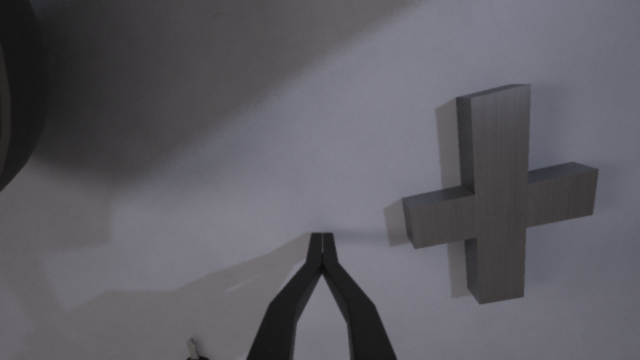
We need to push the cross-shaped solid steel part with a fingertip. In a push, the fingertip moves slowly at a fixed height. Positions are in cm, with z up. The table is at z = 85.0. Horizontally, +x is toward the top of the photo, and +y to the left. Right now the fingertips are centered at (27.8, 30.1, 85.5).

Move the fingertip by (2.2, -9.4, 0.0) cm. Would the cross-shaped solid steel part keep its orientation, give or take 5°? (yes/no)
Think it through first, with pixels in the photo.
The push goes from (322, 238) to (470, 209).
In the photo, it goes mostly right.
The center of mass is at (492, 206).
The push's line passes through the center of mass.
Pushing right, through the center of mass, slides it with almost no turn.
Answer: yes

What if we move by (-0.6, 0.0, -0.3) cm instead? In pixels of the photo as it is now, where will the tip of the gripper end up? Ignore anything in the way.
(322, 243)

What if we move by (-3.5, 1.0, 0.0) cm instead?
(308, 280)

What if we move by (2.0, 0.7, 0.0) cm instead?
(311, 211)
